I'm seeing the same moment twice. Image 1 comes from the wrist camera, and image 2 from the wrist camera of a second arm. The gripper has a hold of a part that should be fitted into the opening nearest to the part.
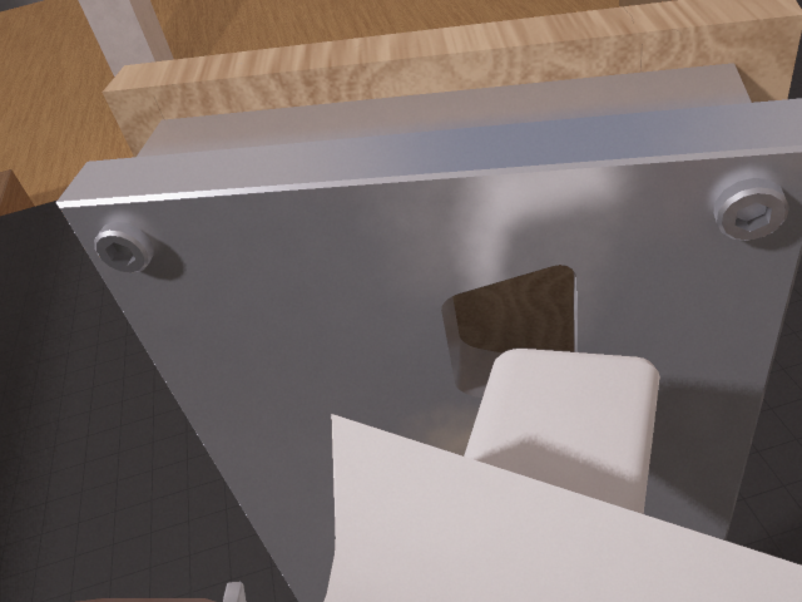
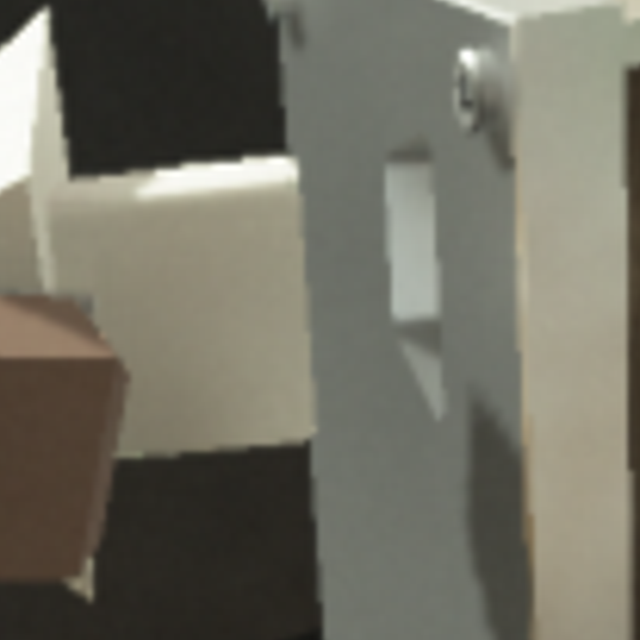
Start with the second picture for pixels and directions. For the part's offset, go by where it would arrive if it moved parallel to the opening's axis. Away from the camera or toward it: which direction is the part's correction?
Away from the camera.
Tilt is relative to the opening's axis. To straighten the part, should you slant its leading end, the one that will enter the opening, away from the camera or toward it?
away
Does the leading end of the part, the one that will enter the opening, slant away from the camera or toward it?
toward
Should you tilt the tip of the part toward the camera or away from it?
away
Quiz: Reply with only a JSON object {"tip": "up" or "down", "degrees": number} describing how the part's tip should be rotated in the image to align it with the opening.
{"tip": "up", "degrees": 3}
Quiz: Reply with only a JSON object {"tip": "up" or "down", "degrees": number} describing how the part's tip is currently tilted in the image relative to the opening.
{"tip": "down", "degrees": 3}
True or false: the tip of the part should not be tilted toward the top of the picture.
False
